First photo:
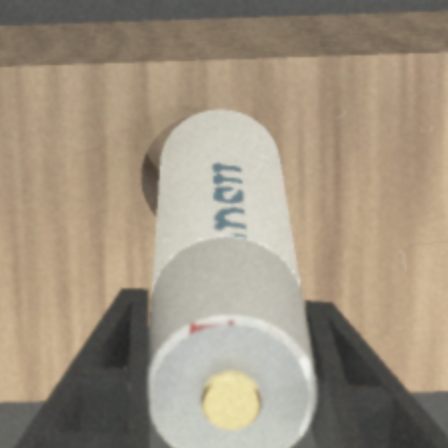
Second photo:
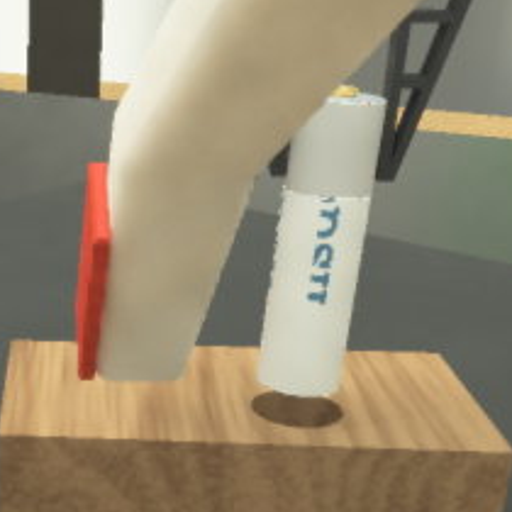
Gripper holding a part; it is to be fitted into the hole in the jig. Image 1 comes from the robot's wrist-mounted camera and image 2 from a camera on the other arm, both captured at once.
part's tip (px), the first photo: [220, 164]
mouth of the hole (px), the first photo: [206, 177]
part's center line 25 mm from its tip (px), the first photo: [224, 259]
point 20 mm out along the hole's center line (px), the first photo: [214, 241]
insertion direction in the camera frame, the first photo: [0.02, -0.19, 0.98]
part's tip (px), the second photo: [297, 383]
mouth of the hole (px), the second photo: [296, 408]
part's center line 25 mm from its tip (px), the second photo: [318, 246]
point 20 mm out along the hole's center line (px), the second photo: [309, 305]
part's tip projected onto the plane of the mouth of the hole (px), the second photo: [292, 417]
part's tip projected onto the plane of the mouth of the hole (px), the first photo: [217, 146]
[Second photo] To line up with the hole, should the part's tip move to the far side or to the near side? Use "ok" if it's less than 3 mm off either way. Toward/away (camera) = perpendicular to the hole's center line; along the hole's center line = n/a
far side
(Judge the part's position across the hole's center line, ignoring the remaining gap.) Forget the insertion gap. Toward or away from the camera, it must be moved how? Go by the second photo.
Away from the camera
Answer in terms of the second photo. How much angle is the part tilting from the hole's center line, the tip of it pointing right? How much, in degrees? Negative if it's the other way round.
-1.5
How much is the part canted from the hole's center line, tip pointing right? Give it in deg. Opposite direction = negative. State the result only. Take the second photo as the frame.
-1.5
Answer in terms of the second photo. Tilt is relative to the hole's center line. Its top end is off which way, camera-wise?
Away from the camera.
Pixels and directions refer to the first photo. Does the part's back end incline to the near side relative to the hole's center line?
no
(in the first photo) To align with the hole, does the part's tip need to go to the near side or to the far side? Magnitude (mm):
3.9 mm to the far side
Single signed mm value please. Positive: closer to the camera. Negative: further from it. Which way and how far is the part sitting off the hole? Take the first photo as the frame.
3.9
